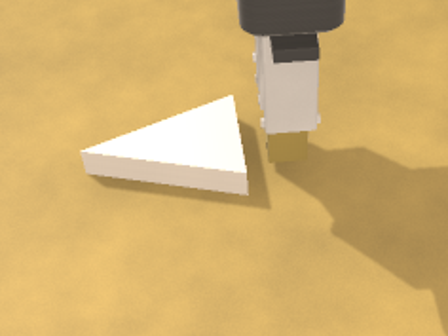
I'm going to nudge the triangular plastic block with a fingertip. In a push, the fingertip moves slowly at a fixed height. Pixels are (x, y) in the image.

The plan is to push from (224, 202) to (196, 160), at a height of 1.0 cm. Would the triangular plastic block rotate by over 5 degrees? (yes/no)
yes
